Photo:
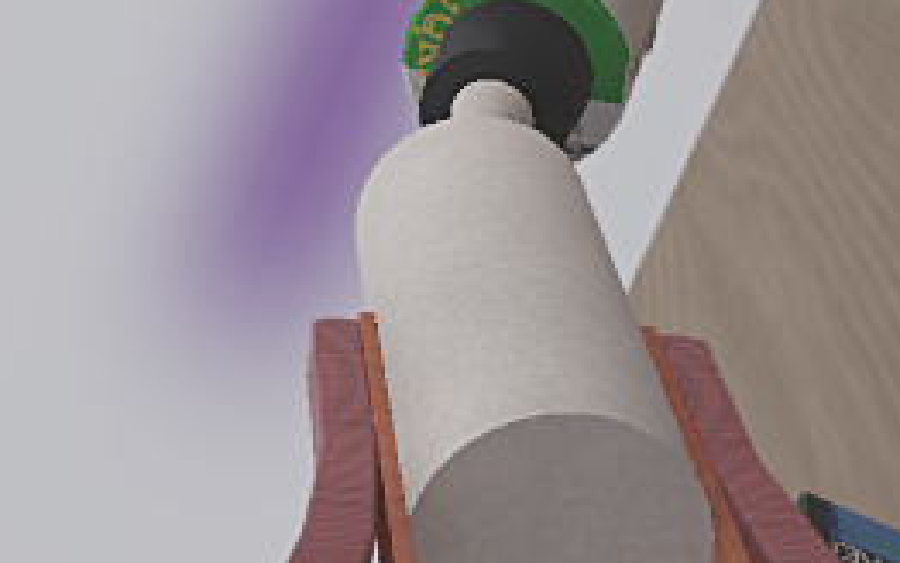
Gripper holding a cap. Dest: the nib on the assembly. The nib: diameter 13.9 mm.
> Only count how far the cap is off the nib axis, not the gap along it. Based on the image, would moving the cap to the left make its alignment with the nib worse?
No

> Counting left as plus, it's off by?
-2 mm

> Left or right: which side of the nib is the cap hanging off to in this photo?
right

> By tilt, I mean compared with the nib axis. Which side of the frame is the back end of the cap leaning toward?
Right

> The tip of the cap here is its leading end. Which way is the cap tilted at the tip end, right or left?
Left

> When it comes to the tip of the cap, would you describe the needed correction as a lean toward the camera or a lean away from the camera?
Toward

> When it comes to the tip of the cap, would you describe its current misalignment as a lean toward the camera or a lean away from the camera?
Away

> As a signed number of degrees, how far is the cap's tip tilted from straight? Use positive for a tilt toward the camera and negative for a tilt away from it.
-11°
